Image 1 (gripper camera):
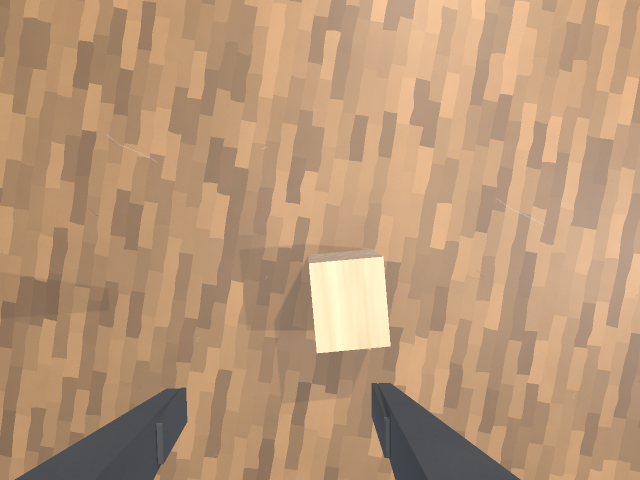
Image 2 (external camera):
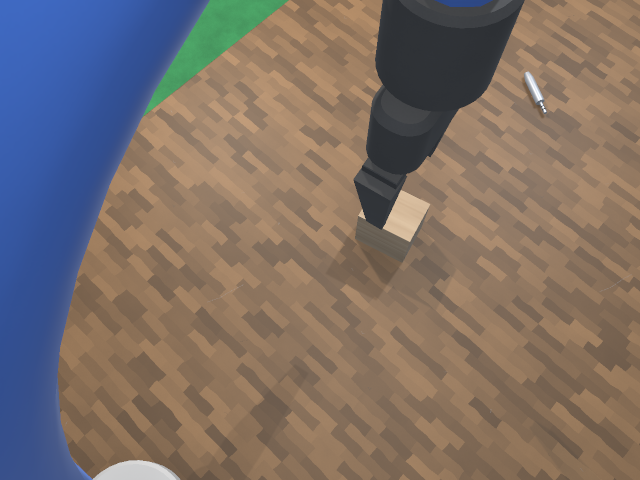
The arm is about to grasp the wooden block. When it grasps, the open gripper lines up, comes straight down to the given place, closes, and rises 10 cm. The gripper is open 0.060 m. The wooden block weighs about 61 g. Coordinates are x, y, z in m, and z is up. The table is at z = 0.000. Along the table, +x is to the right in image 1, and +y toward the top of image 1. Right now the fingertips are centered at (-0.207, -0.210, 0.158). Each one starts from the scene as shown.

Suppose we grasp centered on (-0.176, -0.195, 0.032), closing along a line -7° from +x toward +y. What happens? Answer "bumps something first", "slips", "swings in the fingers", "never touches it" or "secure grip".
secure grip

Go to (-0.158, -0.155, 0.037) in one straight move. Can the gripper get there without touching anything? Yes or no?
Yes

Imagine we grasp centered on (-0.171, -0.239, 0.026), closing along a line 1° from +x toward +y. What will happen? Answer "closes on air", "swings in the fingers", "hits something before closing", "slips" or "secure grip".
closes on air

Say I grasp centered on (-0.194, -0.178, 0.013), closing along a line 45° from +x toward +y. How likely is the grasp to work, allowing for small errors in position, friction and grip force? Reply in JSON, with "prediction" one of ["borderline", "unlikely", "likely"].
{"prediction": "unlikely"}

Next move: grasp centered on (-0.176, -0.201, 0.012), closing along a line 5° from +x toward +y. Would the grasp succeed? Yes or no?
Yes

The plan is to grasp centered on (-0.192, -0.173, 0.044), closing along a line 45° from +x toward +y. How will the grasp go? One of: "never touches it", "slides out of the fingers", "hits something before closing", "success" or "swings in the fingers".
slides out of the fingers

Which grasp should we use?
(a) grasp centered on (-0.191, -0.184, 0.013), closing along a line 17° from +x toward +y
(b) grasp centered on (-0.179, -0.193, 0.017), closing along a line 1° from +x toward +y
(b)

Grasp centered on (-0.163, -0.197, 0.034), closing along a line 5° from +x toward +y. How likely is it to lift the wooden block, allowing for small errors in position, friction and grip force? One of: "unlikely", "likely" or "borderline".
borderline

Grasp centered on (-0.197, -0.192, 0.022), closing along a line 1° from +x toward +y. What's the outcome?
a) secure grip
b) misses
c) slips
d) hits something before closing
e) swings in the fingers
d

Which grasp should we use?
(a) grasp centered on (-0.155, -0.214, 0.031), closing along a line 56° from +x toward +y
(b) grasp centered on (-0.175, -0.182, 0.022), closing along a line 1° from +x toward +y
(b)
